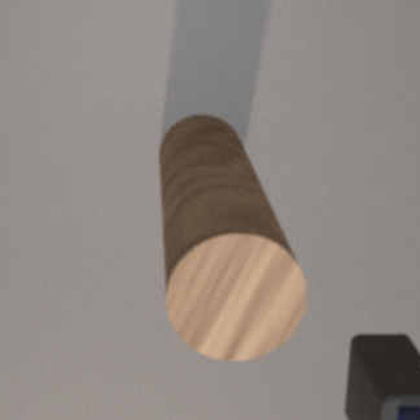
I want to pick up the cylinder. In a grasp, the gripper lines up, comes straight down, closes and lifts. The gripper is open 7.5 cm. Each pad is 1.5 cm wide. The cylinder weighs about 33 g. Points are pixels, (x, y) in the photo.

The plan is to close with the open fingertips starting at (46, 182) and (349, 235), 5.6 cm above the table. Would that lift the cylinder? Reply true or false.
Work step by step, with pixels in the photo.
Way in: clear.
The fingers overlap it by 4.3 cm from their tips.
Width at the pads: 2.7 cm
Once gripped, the pads press on it head-on.
Weight: about 33 g
Center of mass: (214, 209), 0.2 cm horizontally from the middle of where it's gripped
The pads can hold that.
Answer: true
